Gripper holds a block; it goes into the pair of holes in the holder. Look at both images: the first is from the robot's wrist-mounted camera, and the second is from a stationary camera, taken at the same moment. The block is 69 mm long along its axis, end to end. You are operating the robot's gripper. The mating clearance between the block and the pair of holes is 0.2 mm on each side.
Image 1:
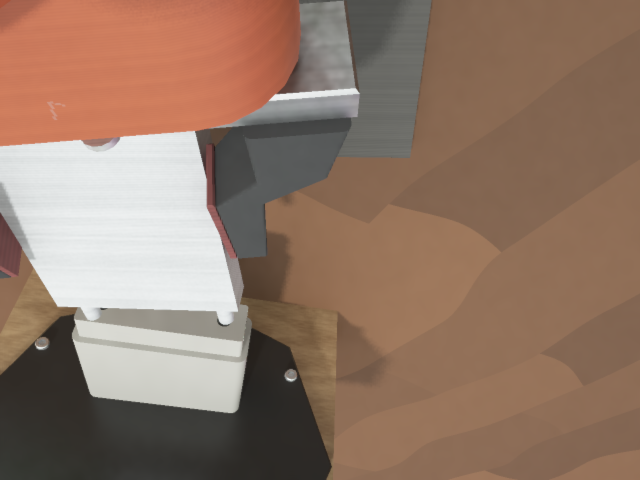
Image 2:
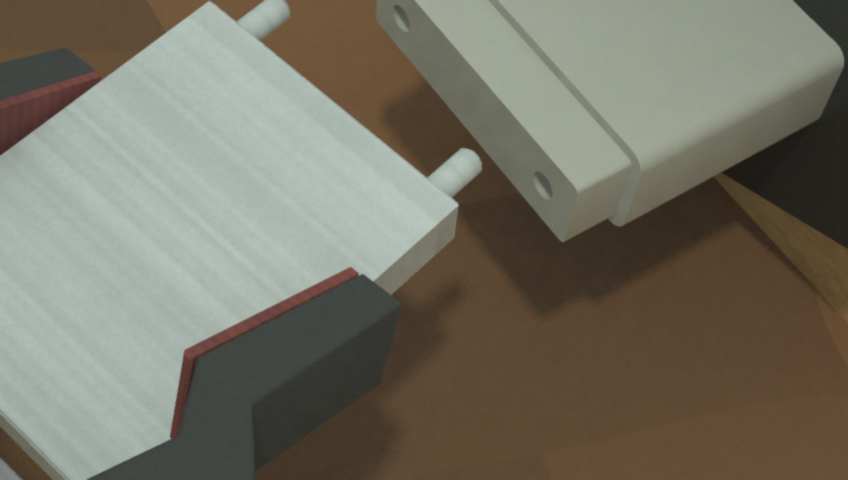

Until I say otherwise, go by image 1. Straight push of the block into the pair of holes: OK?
No. Tilt the block's tail end 11° right and 8° towards the camera, pivoting on its tip. Move the block 1.3 mm right and 12.1 mm away from the camera. Then push it straight in.
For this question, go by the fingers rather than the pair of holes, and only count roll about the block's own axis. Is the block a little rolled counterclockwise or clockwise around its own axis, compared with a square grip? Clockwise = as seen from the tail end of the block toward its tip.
clockwise
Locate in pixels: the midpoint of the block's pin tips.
(160, 317)
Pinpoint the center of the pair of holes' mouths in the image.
(164, 312)
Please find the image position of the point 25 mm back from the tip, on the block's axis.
(134, 254)
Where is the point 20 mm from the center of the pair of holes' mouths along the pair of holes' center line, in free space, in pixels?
(162, 273)
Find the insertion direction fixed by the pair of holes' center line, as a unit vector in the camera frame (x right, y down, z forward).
[-0.18, 0.64, 0.75]
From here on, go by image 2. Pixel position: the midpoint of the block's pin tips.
(375, 79)
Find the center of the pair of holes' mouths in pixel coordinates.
(469, 99)
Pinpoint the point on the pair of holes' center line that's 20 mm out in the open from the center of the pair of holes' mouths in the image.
(357, 153)
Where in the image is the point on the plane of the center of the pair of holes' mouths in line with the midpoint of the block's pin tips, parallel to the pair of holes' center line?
(469, 35)
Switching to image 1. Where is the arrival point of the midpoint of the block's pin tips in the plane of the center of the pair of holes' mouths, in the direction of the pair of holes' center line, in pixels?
(162, 347)
